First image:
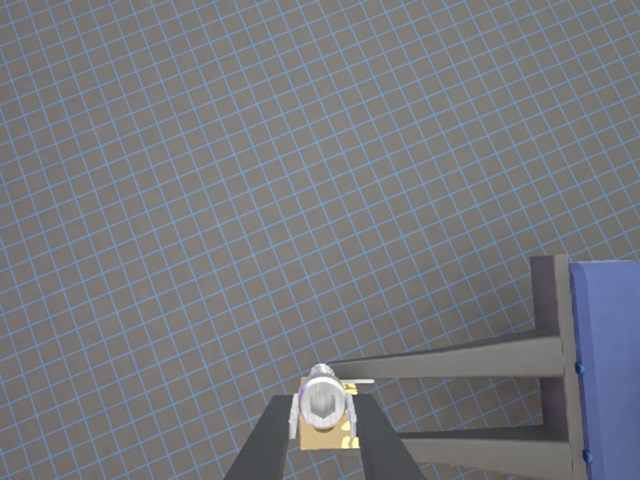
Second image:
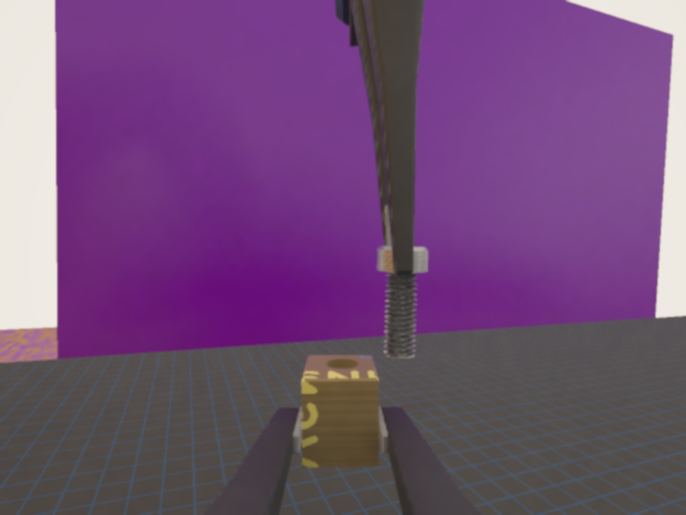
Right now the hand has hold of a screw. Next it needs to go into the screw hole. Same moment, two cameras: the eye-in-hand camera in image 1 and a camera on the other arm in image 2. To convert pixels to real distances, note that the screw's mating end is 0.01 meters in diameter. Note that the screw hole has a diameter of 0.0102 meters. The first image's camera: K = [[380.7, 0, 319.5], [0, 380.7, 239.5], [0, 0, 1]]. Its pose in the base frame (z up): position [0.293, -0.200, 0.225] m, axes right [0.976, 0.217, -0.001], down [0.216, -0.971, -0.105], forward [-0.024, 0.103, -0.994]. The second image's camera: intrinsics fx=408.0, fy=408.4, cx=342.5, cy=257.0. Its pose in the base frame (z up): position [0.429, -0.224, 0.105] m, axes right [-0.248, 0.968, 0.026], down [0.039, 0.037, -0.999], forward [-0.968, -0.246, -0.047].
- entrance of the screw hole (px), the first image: (323, 420)
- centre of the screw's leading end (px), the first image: (321, 376)
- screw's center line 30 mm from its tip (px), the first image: (322, 400)
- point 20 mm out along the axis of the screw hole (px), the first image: (324, 442)
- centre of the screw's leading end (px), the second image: (399, 355)
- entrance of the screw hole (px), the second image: (342, 363)
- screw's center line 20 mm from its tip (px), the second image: (401, 291)
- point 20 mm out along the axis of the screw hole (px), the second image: (341, 299)
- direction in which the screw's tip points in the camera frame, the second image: [-0.02, 1.00, 0.06]
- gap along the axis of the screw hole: 2.5 mm
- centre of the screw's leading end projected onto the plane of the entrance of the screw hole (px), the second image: (399, 363)
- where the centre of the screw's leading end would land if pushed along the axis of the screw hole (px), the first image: (321, 374)

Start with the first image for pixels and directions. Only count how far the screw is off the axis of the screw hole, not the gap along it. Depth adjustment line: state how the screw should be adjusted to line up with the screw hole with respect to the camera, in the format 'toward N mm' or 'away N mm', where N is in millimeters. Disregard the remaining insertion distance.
away 17.9 mm

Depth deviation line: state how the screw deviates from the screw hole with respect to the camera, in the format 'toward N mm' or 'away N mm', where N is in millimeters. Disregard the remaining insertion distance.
toward 17.9 mm

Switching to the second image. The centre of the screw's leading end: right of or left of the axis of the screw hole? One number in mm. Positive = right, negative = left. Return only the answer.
17.8

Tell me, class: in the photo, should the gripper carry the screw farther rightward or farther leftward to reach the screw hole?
It should carry it farther leftward.
